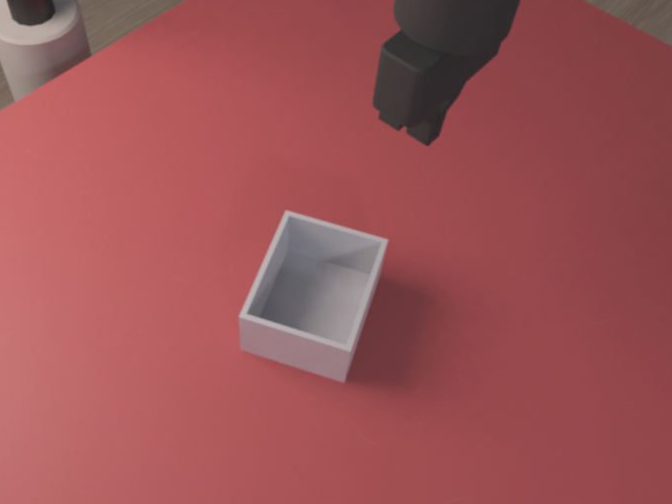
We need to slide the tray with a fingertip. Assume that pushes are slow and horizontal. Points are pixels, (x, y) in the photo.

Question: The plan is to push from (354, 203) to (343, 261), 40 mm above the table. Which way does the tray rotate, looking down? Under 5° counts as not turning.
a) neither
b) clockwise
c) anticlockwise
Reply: b
